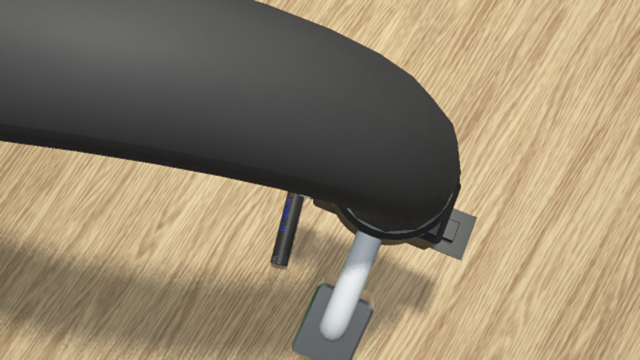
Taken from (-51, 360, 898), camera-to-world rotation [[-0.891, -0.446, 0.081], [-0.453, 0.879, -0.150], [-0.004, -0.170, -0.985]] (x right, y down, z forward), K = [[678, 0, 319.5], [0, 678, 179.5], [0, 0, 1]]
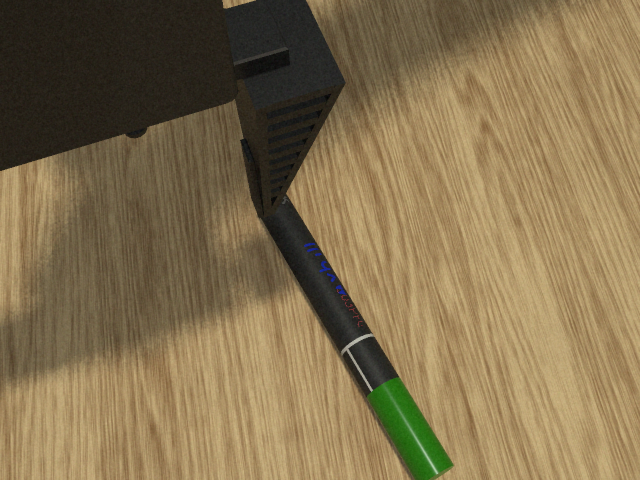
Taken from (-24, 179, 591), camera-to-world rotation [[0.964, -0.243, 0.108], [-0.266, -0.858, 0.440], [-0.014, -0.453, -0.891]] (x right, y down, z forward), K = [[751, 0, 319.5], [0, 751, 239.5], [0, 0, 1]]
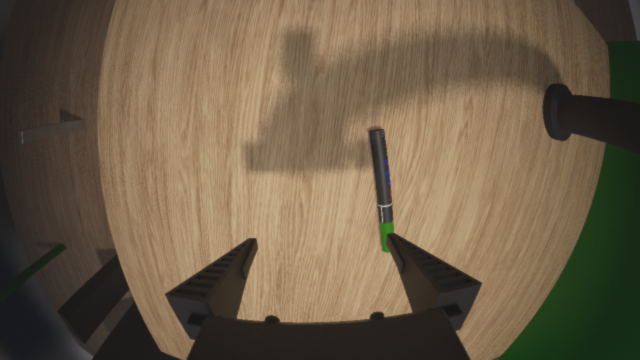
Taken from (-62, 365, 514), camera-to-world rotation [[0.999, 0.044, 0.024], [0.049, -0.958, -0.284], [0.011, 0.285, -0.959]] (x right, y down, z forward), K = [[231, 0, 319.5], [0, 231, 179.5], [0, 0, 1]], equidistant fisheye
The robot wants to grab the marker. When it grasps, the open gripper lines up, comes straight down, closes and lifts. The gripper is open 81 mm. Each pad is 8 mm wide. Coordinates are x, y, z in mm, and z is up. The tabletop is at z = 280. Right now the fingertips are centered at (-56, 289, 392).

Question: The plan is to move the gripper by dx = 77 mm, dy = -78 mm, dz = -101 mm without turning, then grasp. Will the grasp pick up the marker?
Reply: No

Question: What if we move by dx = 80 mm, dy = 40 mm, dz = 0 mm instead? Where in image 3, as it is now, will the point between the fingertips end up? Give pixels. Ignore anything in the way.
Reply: (451, 185)

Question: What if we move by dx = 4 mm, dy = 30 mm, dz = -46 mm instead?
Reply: (328, 175)

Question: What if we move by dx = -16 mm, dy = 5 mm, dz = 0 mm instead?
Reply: (296, 235)

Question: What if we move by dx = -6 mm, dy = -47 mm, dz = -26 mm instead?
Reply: (310, 273)
